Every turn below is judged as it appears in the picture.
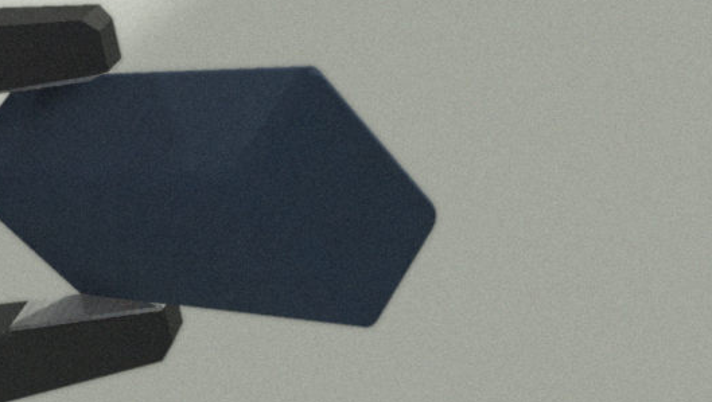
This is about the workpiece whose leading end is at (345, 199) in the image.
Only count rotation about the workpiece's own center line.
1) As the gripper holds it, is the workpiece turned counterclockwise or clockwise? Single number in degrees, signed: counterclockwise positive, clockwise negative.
31
